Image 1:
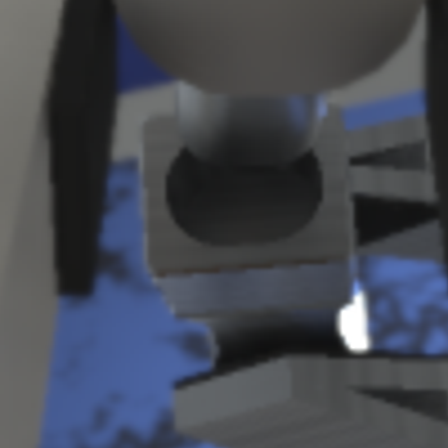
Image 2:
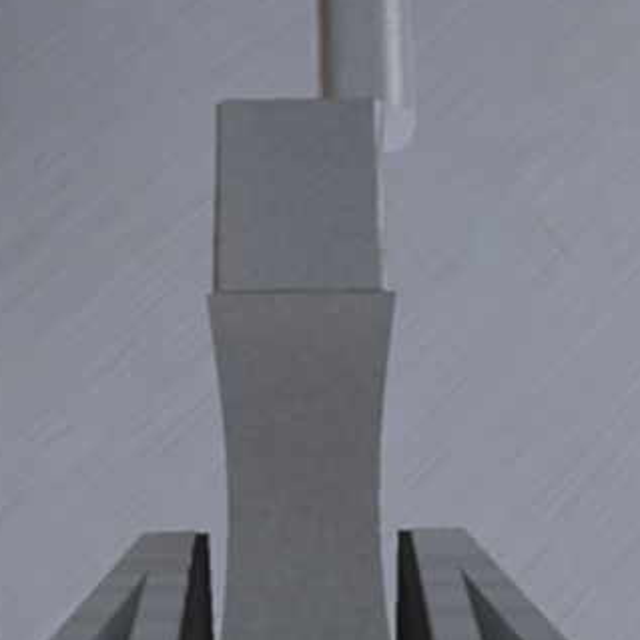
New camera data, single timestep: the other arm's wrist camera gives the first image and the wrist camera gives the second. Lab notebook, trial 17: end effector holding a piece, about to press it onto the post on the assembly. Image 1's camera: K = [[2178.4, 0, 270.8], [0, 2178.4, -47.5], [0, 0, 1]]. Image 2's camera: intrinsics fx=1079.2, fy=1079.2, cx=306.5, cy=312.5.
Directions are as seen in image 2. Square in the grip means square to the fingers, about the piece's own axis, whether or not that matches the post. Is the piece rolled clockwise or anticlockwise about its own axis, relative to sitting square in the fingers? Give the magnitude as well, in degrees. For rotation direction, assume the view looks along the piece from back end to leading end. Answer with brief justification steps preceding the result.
Across its leading end, its midline runs from (221, 148) to (376, 146)
Square in the fingers, that would run from (221, 148) to (376, 146)
So it's rolled about 0°
Answer: 0°

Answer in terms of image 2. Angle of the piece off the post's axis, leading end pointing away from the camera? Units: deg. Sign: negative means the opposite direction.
7

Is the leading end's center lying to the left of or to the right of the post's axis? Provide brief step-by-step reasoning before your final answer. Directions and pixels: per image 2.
Leading end at (299, 147), post at (364, 130)
Gap along the axis ≈ 1.0 mm
Pushed straight on, it lands at (299, 135)
Its miss has a component of 65.4 px to the left
Scale that way ≈ 13.03 px/mm
Offset = 65.4 / 13.03 = 5.0 mm
Answer: Left

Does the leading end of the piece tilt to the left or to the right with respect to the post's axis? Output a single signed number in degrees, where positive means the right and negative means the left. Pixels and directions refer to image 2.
0
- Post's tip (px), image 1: (248, 114)
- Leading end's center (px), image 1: (244, 186)
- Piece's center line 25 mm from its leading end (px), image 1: (268, 259)
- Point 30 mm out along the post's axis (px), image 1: (234, 212)
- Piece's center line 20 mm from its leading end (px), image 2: (302, 399)
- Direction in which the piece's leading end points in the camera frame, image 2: [-0.01, -0.94, 0.34]
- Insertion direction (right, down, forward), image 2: [-0.02, -0.97, 0.23]
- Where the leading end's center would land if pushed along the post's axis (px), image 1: (244, 183)

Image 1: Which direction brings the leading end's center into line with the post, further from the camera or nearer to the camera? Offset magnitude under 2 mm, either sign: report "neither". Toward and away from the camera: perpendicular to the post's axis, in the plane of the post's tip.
Further
